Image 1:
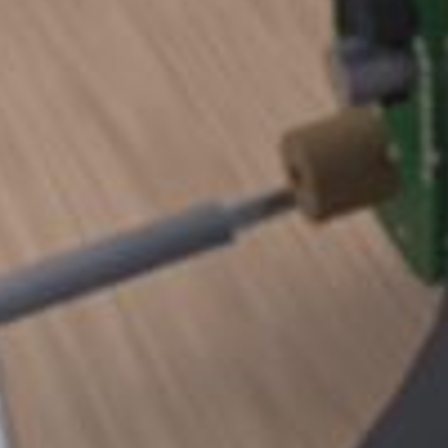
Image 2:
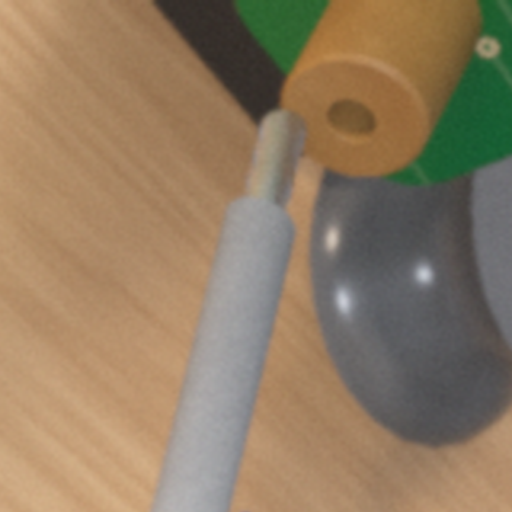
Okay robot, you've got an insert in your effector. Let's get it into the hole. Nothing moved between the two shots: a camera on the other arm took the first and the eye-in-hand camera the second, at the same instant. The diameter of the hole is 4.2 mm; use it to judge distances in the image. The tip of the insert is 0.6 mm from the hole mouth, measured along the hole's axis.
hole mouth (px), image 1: (297, 179)
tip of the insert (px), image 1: (288, 197)
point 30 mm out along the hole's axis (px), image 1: (67, 257)
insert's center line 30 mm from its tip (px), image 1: (75, 272)
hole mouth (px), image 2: (350, 121)
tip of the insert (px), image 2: (284, 126)
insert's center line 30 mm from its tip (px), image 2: (210, 429)
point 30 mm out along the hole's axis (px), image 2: (193, 410)
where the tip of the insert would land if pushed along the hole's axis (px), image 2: (287, 121)
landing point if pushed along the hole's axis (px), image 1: (292, 196)
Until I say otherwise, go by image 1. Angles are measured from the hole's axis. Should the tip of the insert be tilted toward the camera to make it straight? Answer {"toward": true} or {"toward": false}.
{"toward": true}
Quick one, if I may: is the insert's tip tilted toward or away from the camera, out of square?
Away
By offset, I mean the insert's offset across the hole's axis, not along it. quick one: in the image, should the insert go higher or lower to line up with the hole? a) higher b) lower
a
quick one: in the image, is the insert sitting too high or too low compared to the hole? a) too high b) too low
b
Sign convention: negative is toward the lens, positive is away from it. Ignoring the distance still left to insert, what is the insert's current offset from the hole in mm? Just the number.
5.5
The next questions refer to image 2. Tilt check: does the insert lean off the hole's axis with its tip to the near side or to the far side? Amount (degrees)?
far side, 3°
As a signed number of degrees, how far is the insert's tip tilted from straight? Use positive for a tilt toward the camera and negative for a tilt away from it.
-3°
